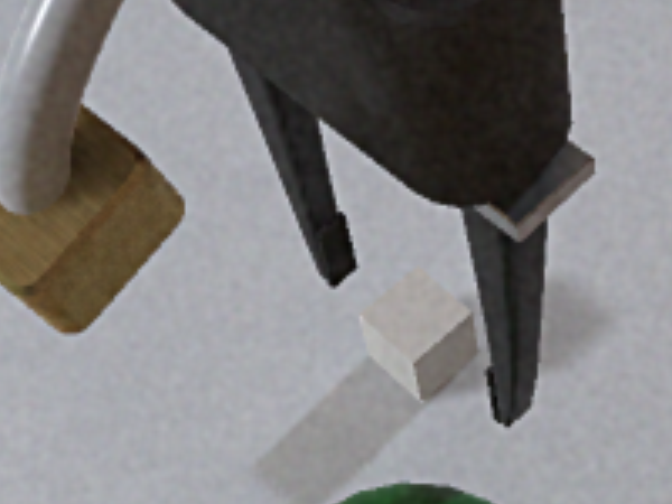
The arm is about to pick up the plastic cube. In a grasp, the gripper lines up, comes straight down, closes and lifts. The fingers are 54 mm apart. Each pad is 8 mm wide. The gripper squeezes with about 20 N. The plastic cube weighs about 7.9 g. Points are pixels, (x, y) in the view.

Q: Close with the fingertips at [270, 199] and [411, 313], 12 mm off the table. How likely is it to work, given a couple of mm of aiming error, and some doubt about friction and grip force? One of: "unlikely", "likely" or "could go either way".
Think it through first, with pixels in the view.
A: Way in: a finger hits the plastic cube at [402, 308].
Answer: unlikely
